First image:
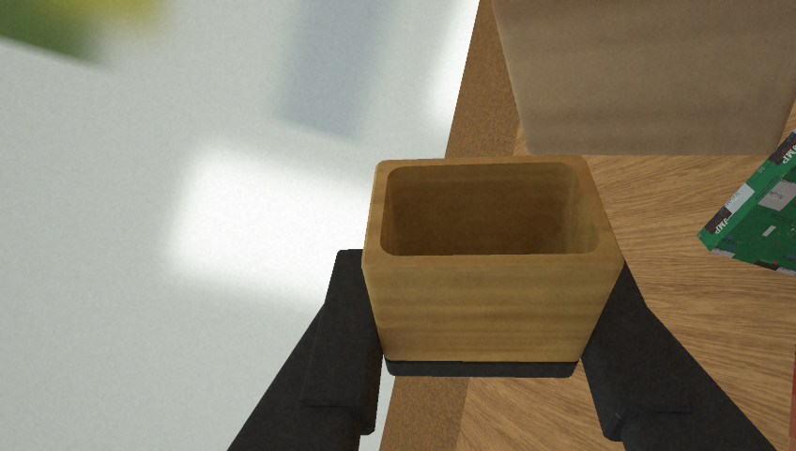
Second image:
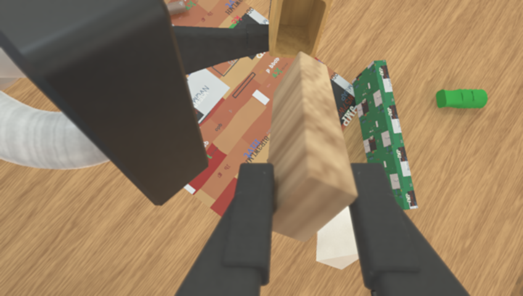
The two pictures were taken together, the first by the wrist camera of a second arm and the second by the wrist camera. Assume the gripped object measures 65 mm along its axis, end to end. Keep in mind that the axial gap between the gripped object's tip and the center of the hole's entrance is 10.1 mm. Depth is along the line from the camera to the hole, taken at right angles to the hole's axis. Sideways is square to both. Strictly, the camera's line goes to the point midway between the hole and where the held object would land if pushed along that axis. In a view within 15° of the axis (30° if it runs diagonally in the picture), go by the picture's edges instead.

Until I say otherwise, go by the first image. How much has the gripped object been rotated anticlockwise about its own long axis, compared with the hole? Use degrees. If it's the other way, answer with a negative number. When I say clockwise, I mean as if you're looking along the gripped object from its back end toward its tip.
-21
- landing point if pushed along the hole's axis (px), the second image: (297, 63)
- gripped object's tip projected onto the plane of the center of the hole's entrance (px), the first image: (615, 184)
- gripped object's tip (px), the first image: (641, 112)
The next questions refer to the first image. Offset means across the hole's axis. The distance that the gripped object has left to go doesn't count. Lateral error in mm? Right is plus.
14.3 mm
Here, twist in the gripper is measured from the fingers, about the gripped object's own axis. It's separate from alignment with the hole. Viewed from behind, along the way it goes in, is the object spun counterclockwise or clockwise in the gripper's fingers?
clockwise
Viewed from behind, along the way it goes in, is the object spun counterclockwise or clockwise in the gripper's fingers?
clockwise
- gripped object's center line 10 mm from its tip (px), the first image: (644, 25)
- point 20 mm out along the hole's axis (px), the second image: (302, 66)
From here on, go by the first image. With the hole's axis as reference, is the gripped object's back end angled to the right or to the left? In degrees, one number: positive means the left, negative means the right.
15
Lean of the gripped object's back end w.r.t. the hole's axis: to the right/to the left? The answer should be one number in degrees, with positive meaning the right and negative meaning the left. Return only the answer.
-15
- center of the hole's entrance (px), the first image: (483, 204)
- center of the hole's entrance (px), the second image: (298, 29)
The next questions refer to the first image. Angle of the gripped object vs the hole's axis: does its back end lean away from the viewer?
no
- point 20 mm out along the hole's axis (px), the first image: (495, 38)
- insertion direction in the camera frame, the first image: [0.07, 0.69, 0.72]
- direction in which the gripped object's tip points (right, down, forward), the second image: [0.06, -0.64, 0.77]
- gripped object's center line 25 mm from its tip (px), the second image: (301, 114)
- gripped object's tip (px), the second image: (299, 80)
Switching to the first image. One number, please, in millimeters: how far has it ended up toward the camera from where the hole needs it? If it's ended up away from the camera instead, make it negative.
-7.8 mm
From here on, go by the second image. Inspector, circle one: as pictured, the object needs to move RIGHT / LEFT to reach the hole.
Right
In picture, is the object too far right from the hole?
No
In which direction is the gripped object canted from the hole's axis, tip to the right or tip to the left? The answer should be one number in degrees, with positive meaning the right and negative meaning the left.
1
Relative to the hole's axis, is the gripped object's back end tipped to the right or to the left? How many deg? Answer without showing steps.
1° left
